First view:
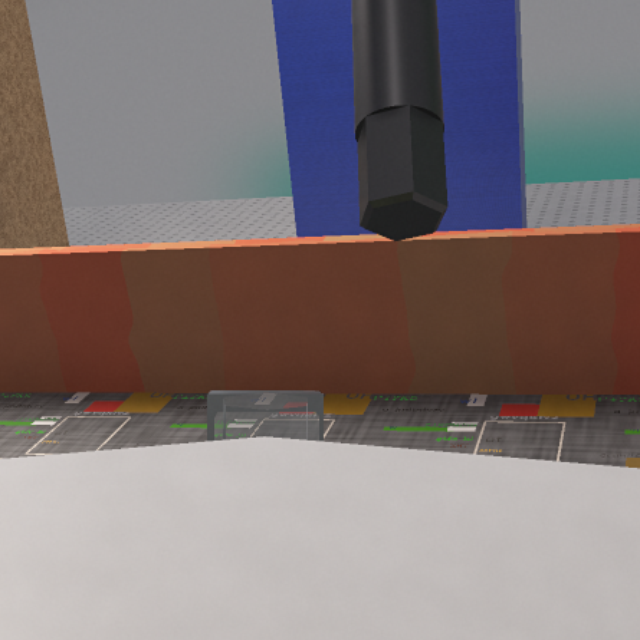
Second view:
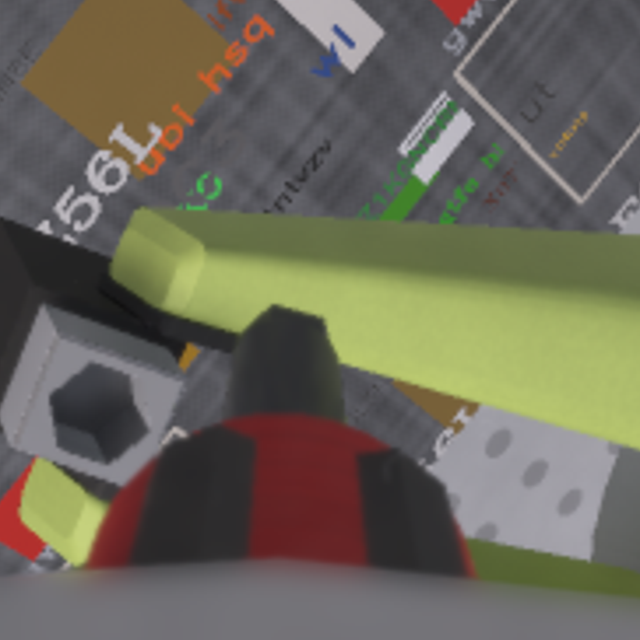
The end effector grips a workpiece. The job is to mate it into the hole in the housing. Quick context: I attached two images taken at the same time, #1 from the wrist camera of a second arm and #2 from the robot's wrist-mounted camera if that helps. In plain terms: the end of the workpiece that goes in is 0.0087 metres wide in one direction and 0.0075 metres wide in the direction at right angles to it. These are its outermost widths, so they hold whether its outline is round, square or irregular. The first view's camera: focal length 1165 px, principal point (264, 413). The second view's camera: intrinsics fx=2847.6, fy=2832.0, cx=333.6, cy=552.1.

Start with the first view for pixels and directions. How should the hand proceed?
Swing the workpiece's back end 12 deg towards the camera, pivoting on its tip. Turn it 7 deg clockwise, as seen from its back end. Move the workpiece 13 mm left and 8 mm away from the camera. Then push it straight in.
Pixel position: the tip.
(403, 221)
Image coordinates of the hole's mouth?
(266, 401)
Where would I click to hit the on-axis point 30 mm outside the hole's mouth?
(267, 118)
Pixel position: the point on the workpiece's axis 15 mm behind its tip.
(397, 90)
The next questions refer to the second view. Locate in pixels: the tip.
(285, 353)
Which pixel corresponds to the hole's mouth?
(100, 414)
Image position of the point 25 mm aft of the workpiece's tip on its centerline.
(284, 408)
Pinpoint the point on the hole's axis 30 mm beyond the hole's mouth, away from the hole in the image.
(151, 513)
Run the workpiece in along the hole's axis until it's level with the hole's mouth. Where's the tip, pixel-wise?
(250, 311)
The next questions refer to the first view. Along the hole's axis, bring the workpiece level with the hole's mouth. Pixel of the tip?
(406, 384)
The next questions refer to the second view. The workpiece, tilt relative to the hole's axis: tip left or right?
right
